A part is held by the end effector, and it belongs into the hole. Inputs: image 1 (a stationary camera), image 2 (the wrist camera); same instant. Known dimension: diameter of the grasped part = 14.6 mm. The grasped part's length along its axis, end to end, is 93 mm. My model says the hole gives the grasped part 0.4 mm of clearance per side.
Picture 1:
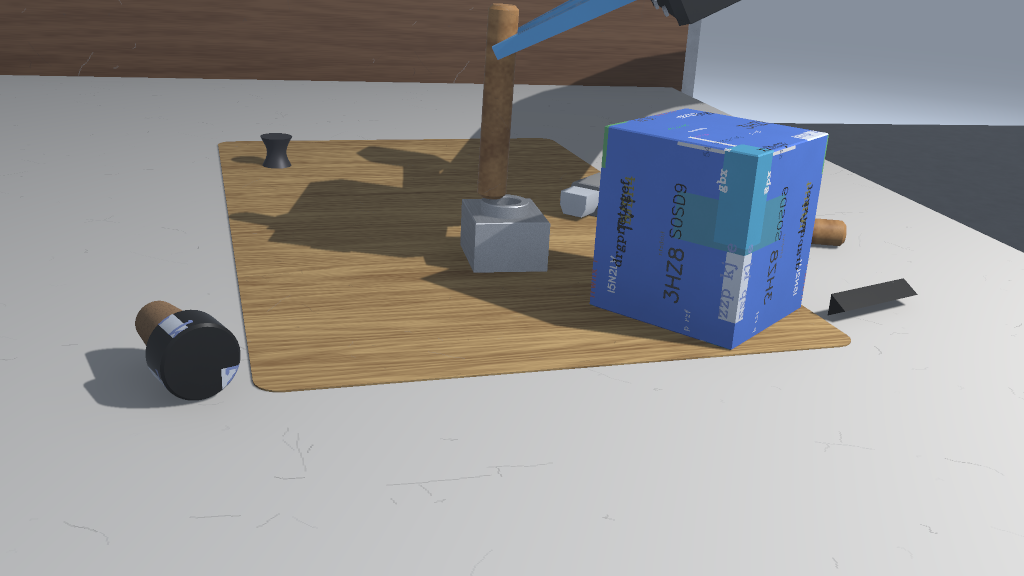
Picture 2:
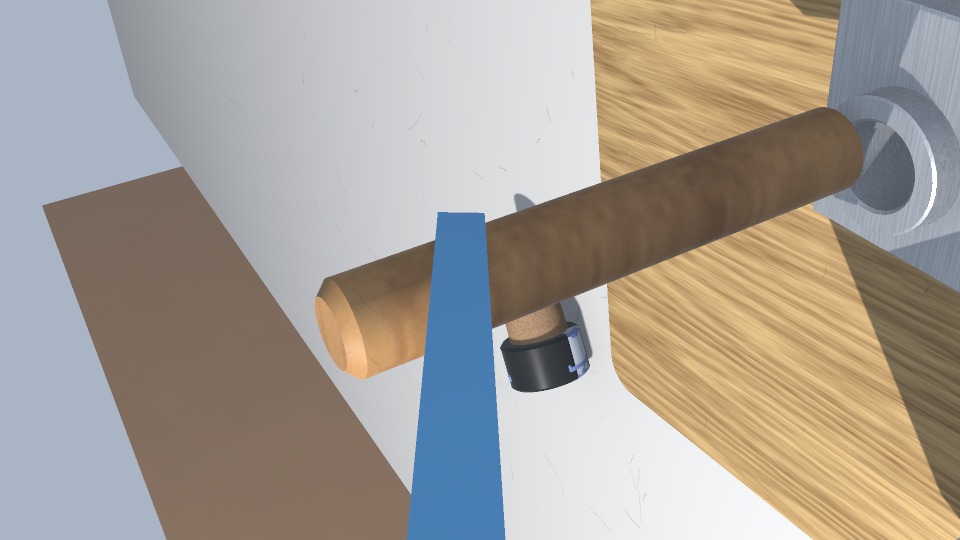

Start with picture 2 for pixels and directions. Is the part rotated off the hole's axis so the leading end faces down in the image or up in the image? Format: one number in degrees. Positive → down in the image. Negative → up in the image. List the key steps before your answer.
Leading end at (837, 146)
50 mm back along its center line: (595, 235)
If it were straight, that would be at (592, 234)
The difference has a component of 2.2 px down in the image
At about 6.62 px/mm, that's 2.2 / 6.62 = 0.3 mm
Its back end leans asin(0.3 / 50) = 0° that way
=> 0
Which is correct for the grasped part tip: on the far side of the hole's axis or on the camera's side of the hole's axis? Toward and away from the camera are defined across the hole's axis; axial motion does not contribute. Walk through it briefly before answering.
Picture 2: leading end at (837, 146), hole at (874, 167)
Picture 1: leading end at (491, 196), hole at (505, 200)
Let g be the gap along the axis, d the offset away from picture 2's camera, and s the offset downward in picture 2
s ≈ -5.4 mm
In picture 2 it looks 4.1 mm out along the axis: 0.72 g + 0.69 d + 0.01 s = 4.1
In picture 1 it looks 1.5 mm out along the axis: 0.96 g - 0.2 d - 0.17 s = 1.5
Solving: g = 1.5 mm, d = 4.4 mm
=> Far side
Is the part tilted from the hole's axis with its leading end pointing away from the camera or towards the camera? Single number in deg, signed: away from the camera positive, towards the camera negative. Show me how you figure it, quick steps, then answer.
If it were straight, the part would be seen about 48° from end-on
It's seen about 47° from end-on
Its back end leans 48 - 47 = 1° towards the camera, so its leading end points away from the camera
=> 1
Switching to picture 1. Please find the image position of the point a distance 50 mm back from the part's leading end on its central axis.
(497, 96)
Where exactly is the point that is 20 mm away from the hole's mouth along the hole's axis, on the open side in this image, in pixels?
(507, 161)
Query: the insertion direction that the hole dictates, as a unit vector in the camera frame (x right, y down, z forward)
[-0.05, 0.94, 0.35]
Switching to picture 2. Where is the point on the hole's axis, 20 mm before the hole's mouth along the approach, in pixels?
(782, 201)
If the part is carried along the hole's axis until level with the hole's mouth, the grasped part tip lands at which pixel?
(844, 143)
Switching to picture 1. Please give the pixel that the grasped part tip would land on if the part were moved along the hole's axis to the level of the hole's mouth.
(491, 199)
